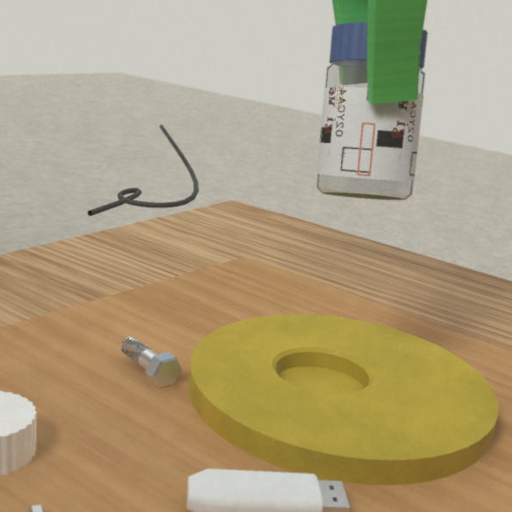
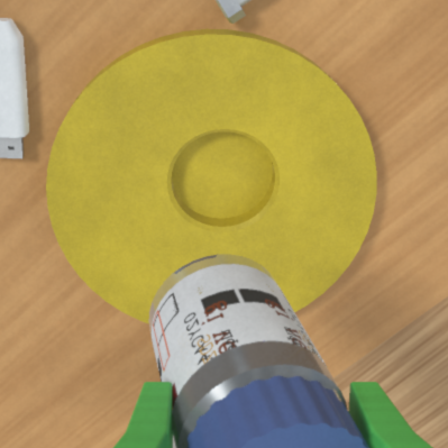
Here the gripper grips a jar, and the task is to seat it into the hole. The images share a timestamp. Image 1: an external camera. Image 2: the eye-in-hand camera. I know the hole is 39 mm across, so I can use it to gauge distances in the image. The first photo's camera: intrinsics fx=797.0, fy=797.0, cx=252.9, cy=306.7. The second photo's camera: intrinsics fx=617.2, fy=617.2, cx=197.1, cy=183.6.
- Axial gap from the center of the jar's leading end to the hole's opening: 74.9 mm
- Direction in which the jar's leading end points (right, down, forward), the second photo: [-0.20, -0.39, 0.90]
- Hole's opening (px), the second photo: (223, 182)
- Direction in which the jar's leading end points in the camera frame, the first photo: [-0.07, 0.98, 0.20]
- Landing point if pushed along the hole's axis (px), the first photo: (333, 376)
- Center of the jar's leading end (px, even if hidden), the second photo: (214, 309)

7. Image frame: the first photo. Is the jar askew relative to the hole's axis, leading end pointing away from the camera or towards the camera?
Towards

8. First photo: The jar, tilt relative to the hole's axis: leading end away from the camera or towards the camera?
Towards

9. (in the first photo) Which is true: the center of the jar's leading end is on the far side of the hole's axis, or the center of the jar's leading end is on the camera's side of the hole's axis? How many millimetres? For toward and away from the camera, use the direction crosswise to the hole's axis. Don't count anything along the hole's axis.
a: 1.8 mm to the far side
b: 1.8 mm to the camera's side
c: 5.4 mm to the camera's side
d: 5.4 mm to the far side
c
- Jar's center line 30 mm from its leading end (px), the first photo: (371, 112)
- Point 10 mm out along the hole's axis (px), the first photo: (326, 347)
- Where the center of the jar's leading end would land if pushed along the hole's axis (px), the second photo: (205, 190)

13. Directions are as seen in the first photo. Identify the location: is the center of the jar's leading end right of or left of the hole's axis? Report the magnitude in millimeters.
Right, 4.8 mm
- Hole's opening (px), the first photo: (322, 369)
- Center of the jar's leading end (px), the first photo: (363, 196)
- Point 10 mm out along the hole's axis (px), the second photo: (224, 193)
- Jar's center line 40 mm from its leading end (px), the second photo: (258, 420)

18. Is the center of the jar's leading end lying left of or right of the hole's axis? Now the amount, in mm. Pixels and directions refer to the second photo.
Left, 6.8 mm

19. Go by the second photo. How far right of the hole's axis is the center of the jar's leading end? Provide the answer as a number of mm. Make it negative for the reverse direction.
-6.8
